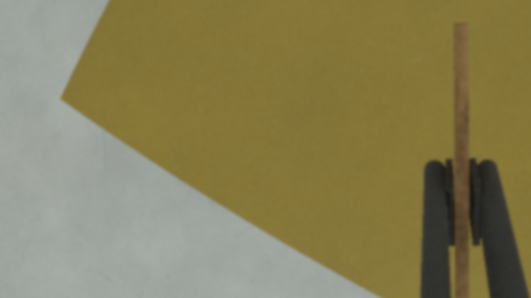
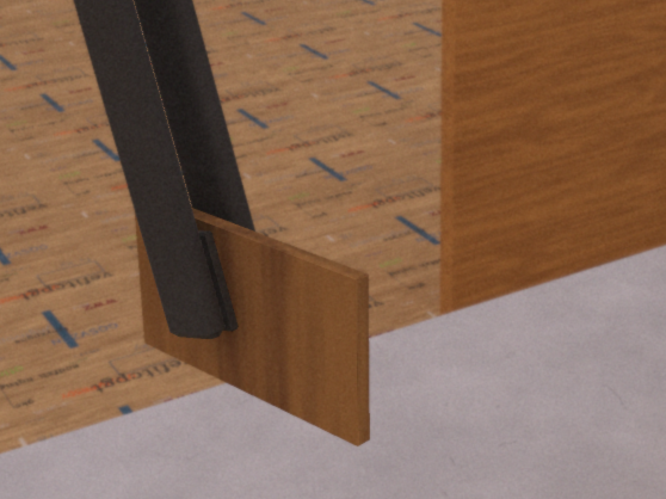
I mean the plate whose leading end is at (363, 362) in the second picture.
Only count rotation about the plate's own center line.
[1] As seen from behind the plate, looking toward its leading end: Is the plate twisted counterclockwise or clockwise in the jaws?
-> Counterclockwise
